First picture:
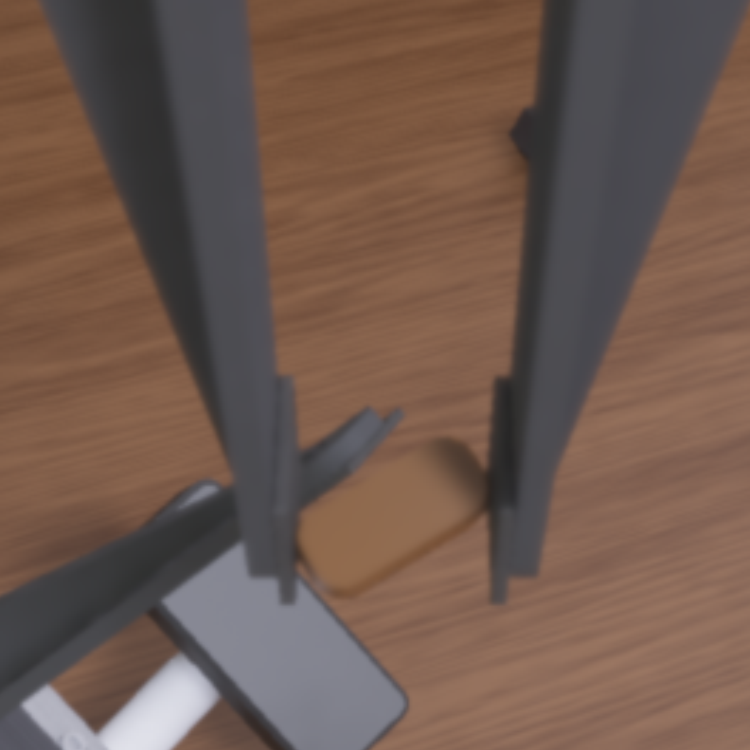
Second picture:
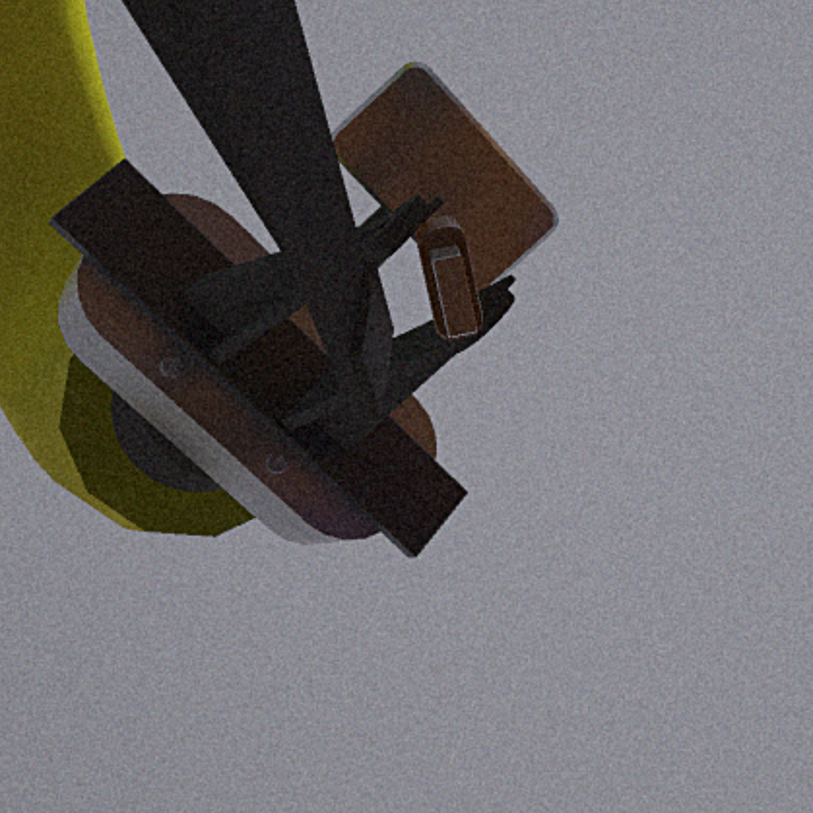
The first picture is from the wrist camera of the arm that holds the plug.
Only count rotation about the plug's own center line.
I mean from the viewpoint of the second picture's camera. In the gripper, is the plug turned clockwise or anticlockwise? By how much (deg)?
31° clockwise
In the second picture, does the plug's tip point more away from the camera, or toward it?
Toward
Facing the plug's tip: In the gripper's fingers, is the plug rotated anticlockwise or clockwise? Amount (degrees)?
31° clockwise
